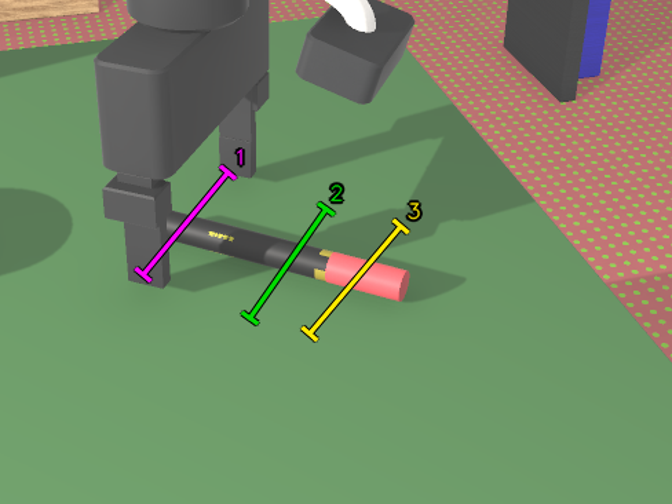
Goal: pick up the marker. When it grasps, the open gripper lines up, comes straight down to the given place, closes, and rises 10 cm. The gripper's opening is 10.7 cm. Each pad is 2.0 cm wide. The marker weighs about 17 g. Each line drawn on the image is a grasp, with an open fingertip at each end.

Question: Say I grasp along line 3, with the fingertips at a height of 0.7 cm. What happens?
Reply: It's held firmly, and lifts cleanly.
